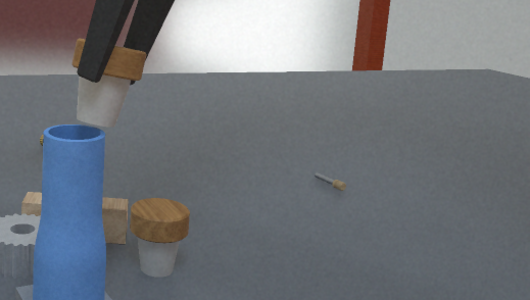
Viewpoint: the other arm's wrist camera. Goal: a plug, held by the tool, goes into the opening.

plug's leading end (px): (95, 122)
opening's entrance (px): (74, 132)
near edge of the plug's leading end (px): (96, 125)
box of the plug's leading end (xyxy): [76, 117, 114, 127]
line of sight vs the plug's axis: 82.8°
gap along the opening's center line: 4 mm
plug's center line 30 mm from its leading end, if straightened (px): (98, 61)
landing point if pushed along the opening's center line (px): (95, 129)
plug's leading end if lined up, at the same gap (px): (74, 124)

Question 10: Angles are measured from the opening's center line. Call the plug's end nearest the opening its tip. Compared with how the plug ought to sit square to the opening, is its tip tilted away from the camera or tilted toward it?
Toward it

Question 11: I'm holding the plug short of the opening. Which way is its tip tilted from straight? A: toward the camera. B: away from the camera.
A

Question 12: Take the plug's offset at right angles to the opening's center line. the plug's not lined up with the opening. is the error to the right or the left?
to the right

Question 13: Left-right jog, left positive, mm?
10 mm

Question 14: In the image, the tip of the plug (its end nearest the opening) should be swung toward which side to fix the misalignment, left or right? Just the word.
right

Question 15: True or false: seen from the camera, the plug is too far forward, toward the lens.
False

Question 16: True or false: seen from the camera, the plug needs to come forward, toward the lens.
True
